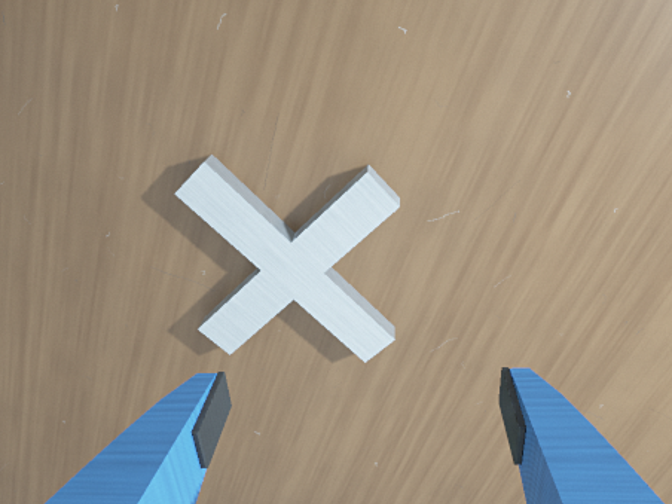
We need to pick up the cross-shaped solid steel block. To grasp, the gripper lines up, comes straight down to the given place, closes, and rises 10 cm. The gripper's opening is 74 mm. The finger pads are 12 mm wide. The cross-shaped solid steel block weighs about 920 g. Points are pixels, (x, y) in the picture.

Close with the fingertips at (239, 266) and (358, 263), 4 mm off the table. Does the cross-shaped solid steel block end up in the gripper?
Yes
